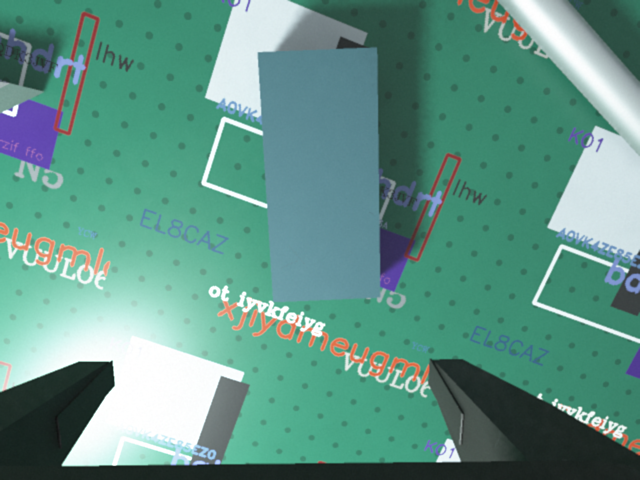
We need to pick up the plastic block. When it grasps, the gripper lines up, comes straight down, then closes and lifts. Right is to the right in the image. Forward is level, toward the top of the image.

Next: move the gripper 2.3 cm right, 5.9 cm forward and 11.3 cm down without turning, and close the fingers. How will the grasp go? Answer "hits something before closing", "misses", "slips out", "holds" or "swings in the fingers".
holds
